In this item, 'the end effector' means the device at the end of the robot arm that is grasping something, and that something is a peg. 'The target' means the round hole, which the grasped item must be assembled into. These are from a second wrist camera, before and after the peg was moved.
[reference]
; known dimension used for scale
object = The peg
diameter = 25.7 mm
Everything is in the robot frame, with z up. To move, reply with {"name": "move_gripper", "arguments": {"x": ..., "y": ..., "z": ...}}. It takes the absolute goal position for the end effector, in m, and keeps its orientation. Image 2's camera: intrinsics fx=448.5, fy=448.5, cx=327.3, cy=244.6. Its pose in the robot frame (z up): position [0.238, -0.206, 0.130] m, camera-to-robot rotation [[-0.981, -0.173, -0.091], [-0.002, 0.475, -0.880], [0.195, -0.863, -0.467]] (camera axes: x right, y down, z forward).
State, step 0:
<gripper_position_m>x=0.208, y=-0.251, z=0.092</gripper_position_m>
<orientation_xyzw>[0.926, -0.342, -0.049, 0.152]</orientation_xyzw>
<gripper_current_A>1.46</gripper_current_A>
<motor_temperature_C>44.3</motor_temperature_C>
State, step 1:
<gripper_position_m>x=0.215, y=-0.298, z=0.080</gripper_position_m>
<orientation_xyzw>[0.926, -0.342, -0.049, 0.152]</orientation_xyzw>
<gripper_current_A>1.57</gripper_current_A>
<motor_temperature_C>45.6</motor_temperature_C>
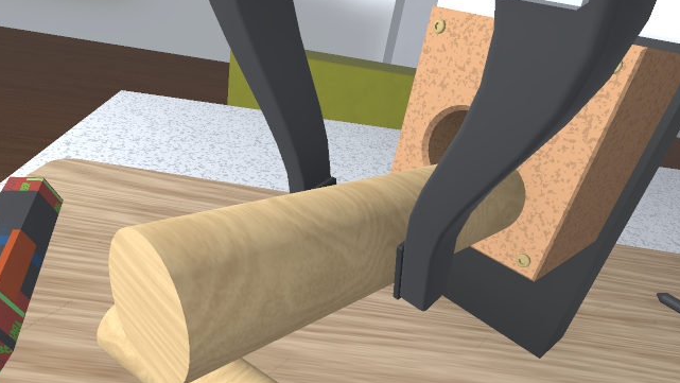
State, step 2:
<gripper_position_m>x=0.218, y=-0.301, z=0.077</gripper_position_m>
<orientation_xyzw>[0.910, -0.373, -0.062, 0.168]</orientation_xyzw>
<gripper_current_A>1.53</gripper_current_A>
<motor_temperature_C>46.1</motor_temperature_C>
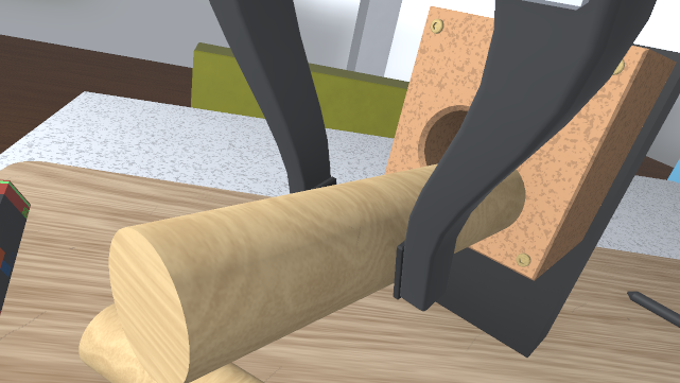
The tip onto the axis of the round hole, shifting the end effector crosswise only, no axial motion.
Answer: {"name": "move_gripper", "arguments": {"x": 0.230, "y": -0.312, "z": 0.086}}
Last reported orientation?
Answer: [0.910, -0.373, -0.062, 0.168]
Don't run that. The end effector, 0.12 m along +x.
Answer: {"name": "move_gripper", "arguments": {"x": 0.338, "y": -0.301, "z": 0.077}}
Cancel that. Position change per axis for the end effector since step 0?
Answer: x=0.010, y=-0.050, z=-0.015
